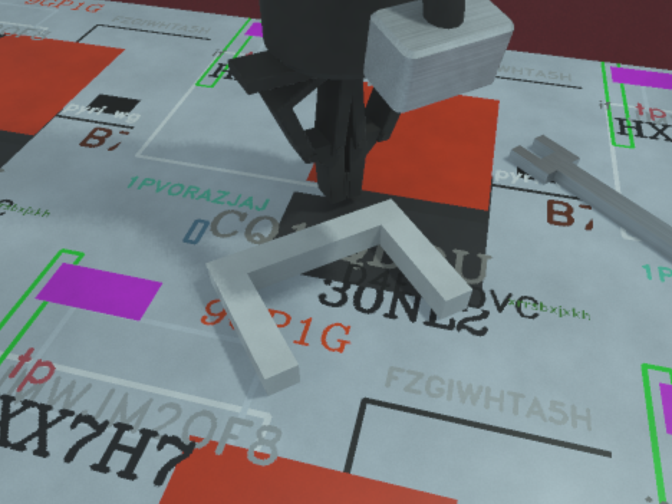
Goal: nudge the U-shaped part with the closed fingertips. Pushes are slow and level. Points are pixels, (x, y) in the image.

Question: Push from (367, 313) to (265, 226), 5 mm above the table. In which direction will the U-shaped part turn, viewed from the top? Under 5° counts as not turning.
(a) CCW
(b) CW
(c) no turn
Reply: c
